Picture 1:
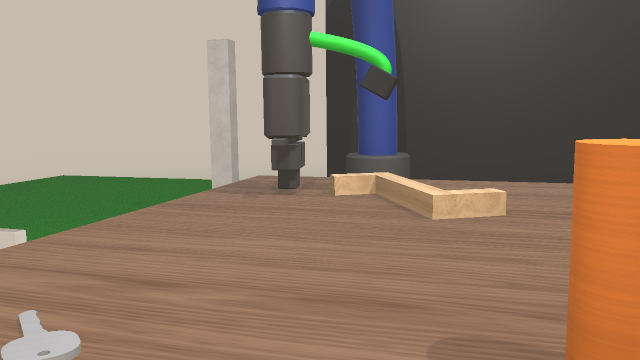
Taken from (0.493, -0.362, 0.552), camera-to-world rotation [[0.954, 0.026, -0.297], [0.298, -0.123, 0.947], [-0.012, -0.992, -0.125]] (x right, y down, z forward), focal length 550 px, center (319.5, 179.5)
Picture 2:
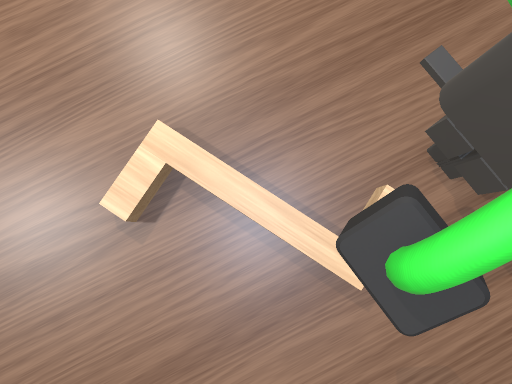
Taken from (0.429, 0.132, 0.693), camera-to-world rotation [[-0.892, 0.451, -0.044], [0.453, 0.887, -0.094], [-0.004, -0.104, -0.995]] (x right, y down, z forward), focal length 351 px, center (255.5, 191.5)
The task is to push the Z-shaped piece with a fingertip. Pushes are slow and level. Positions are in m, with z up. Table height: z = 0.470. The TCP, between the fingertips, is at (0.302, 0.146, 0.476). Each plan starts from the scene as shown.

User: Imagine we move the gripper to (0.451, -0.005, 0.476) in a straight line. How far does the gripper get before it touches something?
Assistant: All the way

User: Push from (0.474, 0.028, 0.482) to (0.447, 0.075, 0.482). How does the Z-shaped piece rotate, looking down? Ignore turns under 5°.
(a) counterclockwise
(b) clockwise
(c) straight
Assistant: c

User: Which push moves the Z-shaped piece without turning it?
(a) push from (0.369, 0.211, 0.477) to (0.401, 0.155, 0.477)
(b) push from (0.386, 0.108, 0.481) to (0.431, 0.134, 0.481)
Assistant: (a)
